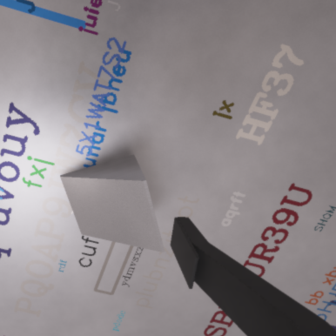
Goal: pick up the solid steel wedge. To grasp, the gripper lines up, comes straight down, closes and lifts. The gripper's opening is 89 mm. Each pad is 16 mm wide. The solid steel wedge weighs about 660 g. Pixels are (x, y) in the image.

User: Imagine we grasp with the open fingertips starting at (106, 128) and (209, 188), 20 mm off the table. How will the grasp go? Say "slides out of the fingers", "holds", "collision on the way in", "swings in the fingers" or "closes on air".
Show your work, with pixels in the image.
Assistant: Way in: clear.
Between the pads: nothing. They close 3 mm to the side of it.
Answer: closes on air
